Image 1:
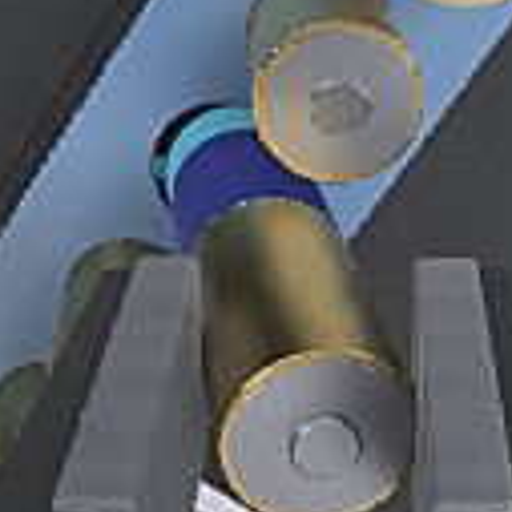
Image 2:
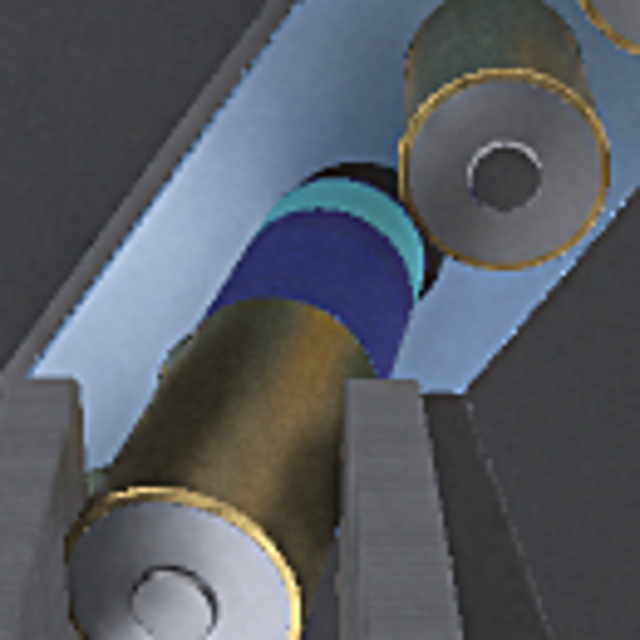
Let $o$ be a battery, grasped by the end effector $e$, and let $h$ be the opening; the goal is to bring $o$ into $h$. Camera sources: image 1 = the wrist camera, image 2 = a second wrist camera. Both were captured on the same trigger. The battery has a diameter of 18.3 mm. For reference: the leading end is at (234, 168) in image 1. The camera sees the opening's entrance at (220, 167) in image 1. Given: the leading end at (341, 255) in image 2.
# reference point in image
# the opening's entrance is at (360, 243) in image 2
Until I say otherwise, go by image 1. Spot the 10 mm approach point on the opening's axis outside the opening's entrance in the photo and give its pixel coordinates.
(219, 197)
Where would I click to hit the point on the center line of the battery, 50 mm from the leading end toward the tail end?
(295, 357)
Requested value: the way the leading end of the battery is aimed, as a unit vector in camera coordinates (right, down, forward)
[-0.21, -0.32, 0.92]
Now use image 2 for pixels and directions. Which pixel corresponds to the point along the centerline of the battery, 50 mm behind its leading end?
(228, 494)
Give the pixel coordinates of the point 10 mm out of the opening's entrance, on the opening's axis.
(355, 279)
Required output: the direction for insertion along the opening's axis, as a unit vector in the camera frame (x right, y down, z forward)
[0.10, -0.34, 0.93]
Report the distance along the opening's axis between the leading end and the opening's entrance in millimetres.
2.1 mm
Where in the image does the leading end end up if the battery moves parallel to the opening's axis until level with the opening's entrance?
(342, 248)
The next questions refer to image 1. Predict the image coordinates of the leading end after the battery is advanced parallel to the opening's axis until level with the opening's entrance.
(234, 162)
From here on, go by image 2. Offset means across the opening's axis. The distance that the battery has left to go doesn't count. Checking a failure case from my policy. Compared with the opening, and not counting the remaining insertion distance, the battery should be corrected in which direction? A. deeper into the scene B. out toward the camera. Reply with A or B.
B
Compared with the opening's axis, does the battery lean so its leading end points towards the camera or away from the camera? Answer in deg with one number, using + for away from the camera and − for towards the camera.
-1
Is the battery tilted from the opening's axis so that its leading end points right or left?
right
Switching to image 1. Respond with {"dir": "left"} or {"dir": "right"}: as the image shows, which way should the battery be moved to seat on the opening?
{"dir": "left"}
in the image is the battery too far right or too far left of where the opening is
too far right
